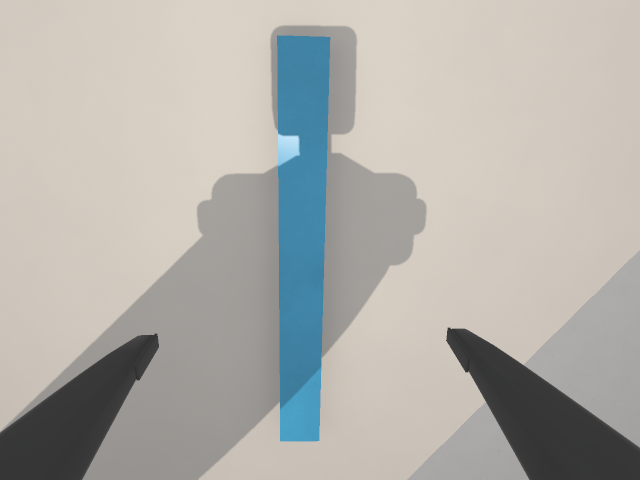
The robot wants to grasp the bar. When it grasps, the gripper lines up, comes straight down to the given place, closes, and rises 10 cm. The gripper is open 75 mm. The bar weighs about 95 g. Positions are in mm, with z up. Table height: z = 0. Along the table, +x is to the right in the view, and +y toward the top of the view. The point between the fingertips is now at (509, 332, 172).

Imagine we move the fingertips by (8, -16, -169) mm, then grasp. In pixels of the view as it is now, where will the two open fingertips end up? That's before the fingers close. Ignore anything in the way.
(257, 223) and (371, 222)

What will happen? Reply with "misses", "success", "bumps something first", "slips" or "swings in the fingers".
success
